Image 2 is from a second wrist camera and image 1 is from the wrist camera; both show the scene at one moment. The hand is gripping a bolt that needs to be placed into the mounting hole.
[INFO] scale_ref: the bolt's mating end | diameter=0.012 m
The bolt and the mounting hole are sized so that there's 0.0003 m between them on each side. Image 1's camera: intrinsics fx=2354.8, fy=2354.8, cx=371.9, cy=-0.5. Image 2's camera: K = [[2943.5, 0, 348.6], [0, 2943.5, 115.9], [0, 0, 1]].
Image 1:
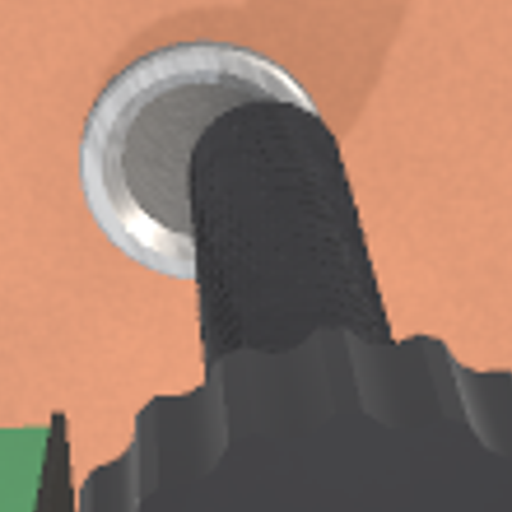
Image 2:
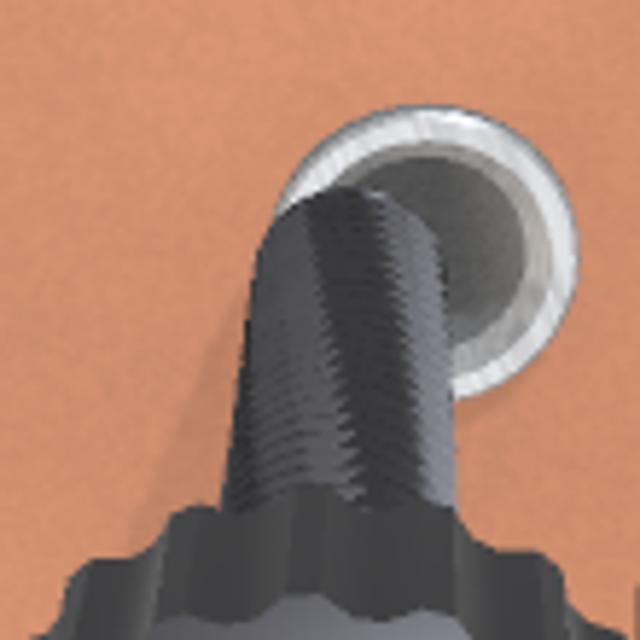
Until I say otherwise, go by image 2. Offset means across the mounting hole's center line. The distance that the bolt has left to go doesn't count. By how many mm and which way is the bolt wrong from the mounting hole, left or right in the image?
4.6 mm left
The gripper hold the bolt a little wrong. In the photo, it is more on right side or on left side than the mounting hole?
Left side
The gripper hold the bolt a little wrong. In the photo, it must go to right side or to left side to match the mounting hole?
Right side
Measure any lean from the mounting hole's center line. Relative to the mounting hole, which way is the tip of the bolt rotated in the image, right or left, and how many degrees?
Right, 4 degrees
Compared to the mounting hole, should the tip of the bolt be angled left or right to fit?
Left.
